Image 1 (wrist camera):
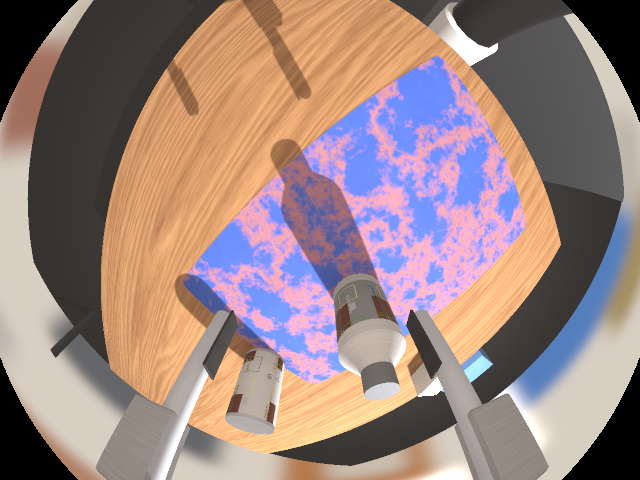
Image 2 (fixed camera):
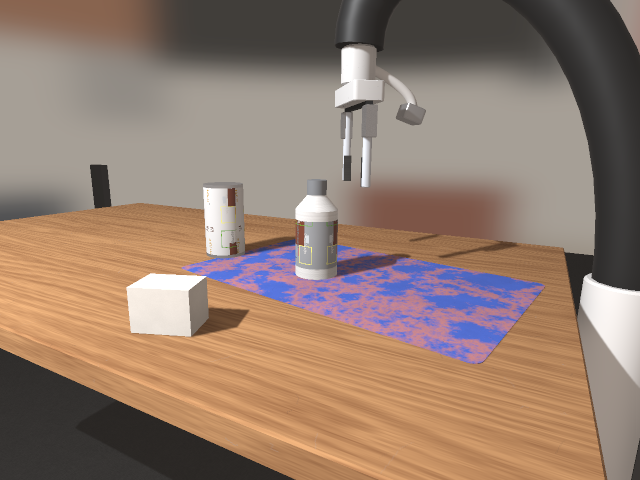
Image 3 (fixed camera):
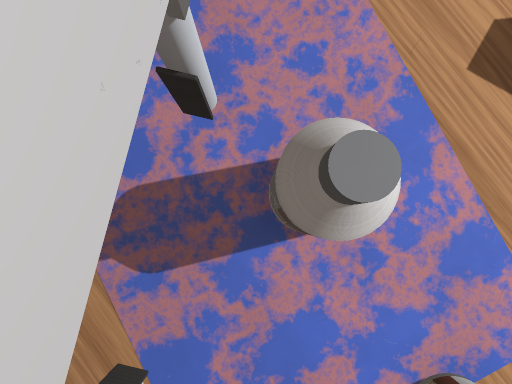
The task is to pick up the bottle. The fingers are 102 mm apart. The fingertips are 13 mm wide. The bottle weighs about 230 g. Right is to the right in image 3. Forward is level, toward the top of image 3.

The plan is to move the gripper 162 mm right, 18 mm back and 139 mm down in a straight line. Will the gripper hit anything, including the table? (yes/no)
yes
